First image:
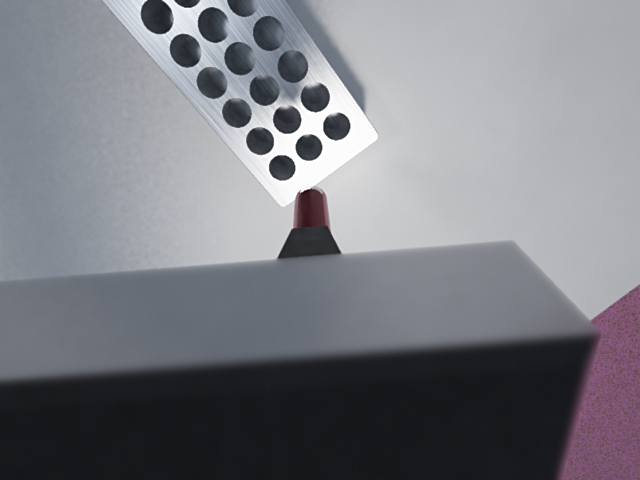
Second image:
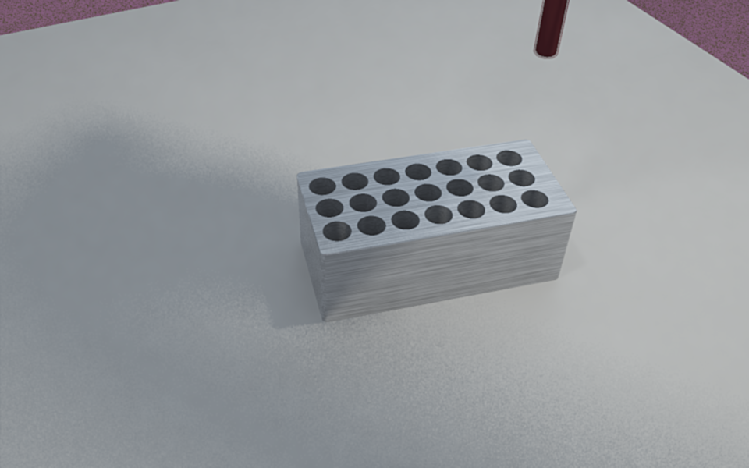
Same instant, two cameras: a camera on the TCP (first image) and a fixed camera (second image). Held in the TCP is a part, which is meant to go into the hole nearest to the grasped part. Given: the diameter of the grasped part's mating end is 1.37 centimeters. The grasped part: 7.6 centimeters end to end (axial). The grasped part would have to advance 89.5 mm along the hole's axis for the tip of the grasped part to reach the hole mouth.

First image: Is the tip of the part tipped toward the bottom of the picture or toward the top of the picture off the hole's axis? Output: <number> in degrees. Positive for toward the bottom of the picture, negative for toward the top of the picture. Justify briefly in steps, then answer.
Tip at x=310, y=200
20 mm back along its center line: x=311, y=219
If it were straight, that would be at x=311, y=219
The difference has a component of 0.0 px toward the top of the picture
At about 2.42 px/mm, that's 0.0 / 2.42 = 0.0 mm
Its back end leans asin(0.0 / 20) = 0° that way
=> 0

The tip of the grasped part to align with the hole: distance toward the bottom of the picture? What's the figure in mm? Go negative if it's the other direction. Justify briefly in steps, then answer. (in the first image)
Tip at x=310, y=200, hole at x=308, y=147
Gap along the axis ≈ 89.5 mm
Pushed straight in, it lands at x=308, y=146
Its miss has a component of 1.2 px toward the top of the picture
Scale that way ≈ 1.64 px/mm
Offset = 1.2 / 1.64 = 0.7 mm
=> +0.7
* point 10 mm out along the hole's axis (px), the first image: x=309, y=152
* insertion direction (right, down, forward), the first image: [-0.04, -0.45, 0.89]
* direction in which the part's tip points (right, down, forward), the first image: [-0.03, -0.45, 0.89]
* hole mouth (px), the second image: x=521, y=177
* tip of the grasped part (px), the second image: x=545, y=53
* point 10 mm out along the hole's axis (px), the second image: x=524, y=165
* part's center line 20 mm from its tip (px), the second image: x=551, y=20
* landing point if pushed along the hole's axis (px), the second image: x=520, y=178
